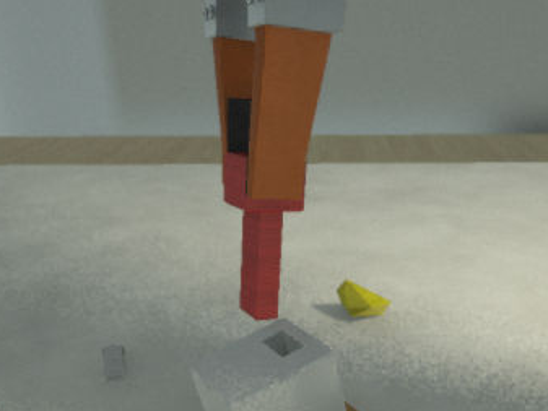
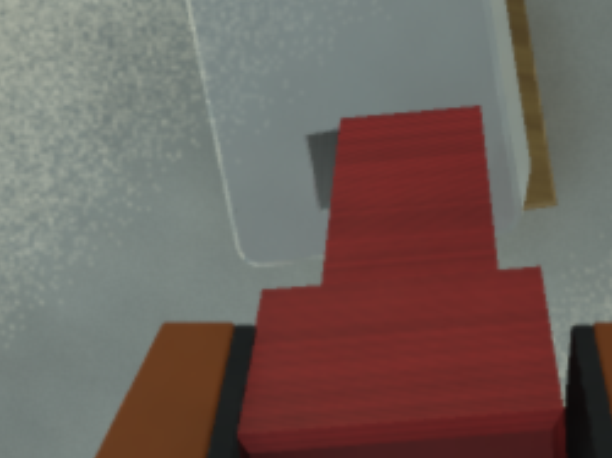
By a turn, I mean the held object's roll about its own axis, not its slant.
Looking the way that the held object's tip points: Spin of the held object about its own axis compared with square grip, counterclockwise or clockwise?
Counterclockwise
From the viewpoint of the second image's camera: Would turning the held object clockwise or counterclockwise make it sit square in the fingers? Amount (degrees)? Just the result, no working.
6 degrees clockwise
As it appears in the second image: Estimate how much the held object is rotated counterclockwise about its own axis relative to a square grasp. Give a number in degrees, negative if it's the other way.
6
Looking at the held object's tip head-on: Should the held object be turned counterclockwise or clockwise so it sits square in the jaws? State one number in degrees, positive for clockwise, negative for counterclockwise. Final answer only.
-6
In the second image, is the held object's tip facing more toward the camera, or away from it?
Away
